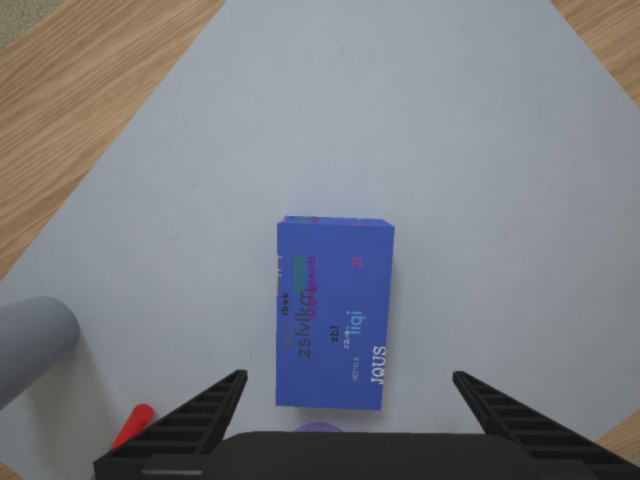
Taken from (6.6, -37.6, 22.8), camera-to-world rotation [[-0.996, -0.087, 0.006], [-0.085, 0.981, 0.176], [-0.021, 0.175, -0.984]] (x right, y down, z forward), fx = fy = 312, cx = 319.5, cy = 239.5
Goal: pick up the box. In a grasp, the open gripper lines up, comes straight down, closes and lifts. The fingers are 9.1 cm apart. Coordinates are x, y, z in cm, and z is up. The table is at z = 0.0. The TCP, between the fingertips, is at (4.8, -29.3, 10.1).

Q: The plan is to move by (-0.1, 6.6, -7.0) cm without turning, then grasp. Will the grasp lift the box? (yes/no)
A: no

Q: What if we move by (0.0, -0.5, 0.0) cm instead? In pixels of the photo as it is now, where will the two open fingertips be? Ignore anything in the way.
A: (248, 364) and (454, 366)

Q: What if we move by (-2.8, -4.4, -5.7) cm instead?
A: (321, 255) and (473, 255)

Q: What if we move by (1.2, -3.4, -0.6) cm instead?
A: (228, 295) and (432, 295)

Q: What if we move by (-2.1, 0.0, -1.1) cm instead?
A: (297, 364) and (487, 365)
